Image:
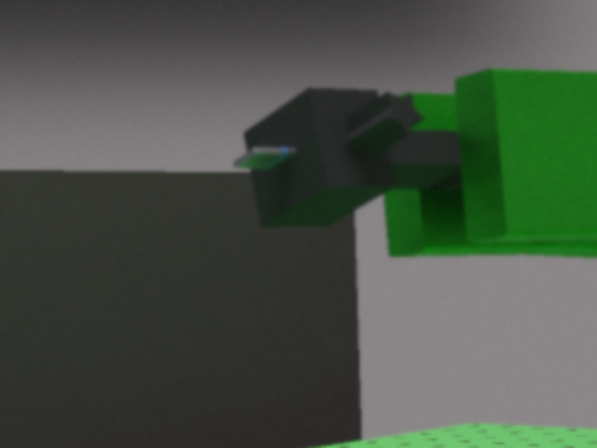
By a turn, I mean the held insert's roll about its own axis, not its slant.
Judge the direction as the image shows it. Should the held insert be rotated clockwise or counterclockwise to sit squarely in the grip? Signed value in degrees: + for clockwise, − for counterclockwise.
10.8

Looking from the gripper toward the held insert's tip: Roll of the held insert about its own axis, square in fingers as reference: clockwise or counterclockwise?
clockwise

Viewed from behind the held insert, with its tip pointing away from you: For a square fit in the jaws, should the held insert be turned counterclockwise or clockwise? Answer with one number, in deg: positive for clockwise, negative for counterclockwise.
-10.8
